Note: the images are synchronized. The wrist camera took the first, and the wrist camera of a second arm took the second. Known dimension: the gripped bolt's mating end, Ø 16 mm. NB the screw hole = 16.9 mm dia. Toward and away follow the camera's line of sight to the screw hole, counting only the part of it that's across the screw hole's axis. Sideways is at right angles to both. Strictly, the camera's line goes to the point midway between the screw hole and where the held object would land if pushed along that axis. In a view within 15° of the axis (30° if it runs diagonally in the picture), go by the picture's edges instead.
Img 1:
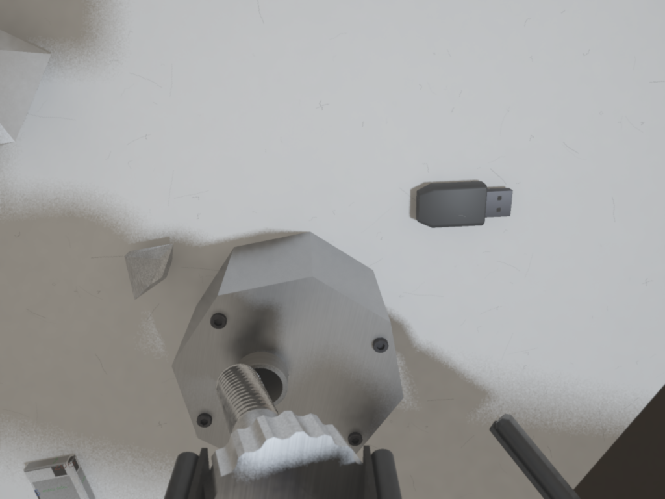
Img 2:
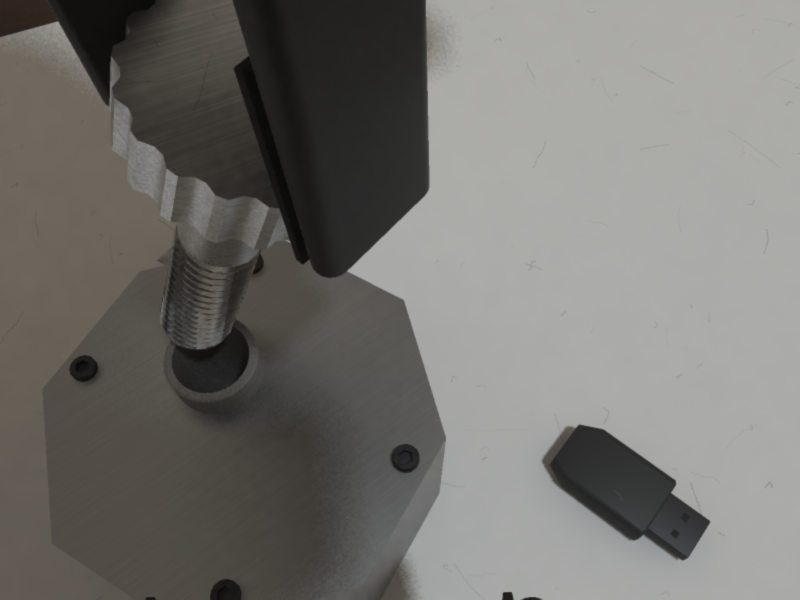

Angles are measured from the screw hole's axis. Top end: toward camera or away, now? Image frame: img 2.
toward
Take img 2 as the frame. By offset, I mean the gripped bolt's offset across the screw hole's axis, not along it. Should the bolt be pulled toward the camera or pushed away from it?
pulled
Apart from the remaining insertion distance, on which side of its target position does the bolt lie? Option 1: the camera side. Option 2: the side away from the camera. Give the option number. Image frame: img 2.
2
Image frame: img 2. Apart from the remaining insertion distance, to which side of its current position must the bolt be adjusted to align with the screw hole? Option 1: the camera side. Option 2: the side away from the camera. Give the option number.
1
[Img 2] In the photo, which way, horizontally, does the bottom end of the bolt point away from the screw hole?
Left
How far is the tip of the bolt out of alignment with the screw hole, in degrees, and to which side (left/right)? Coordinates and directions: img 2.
17 degrees, left
